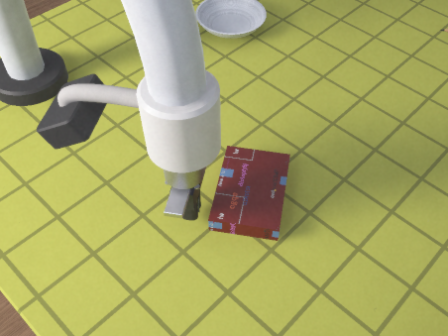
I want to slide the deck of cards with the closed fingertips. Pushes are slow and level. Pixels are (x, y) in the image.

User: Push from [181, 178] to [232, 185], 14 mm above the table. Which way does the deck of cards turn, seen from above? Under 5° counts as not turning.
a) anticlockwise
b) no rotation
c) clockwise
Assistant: b
